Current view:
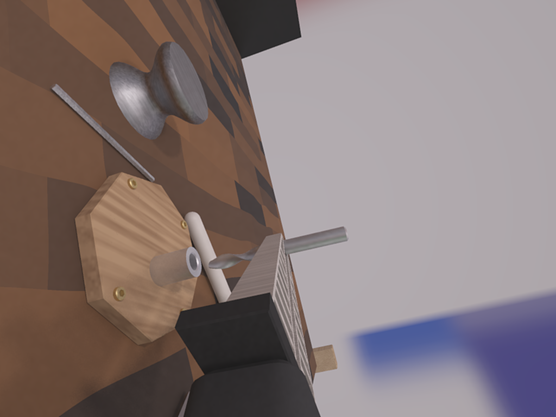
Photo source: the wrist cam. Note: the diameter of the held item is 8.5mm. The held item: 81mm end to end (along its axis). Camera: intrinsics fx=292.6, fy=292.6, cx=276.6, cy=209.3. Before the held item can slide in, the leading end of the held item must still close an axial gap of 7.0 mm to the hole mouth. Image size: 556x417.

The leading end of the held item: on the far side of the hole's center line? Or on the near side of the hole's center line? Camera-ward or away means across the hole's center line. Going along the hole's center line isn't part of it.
Far side
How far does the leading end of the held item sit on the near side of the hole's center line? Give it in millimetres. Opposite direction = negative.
-6
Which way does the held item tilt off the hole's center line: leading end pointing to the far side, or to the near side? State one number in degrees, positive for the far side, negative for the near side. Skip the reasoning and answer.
-1
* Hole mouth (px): [194, 261]
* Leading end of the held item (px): [210, 264]
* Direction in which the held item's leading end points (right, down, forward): [-0.96, 0.24, 0.13]
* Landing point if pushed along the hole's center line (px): [199, 267]
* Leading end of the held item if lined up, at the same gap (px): [205, 258]
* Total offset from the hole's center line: 7 mm
